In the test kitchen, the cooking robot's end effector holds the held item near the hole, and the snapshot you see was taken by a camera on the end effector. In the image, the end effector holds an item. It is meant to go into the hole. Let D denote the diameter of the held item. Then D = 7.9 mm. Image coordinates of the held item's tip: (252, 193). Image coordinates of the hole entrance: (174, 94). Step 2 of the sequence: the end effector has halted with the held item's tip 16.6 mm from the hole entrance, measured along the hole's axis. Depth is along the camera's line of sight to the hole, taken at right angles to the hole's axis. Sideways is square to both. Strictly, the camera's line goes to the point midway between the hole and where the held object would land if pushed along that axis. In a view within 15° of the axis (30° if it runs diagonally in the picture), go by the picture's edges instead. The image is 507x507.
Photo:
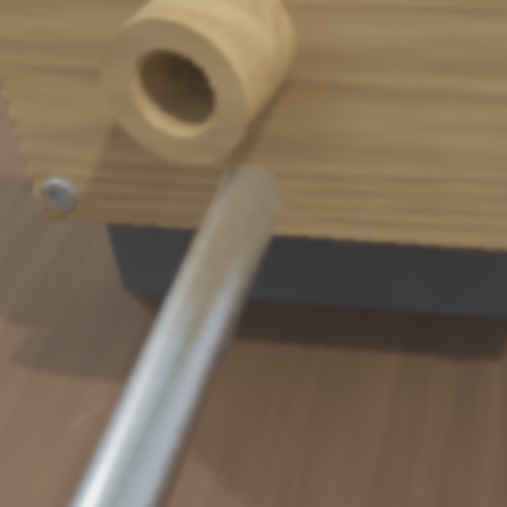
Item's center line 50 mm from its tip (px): (151, 430)
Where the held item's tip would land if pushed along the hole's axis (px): (292, 136)
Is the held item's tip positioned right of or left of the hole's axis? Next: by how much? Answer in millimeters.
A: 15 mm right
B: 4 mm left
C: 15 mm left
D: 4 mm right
A
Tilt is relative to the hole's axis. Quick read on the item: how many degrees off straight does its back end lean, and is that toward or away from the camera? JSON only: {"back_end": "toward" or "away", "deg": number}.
{"back_end": "toward", "deg": 5.9}
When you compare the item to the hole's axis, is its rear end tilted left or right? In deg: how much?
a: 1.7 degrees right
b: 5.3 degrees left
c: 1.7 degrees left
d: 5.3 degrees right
d
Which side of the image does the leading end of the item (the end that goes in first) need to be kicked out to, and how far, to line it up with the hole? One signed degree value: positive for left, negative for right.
-5.3°
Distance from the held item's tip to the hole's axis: 17 mm
